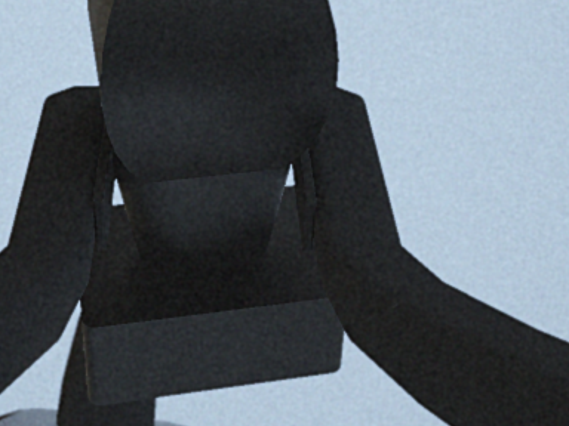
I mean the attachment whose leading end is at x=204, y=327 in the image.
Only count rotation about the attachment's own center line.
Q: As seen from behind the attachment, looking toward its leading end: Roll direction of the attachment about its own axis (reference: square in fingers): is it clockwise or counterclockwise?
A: counterclockwise

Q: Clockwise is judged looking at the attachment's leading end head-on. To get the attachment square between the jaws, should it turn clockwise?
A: no

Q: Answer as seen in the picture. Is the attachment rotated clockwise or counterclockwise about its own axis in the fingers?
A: counterclockwise
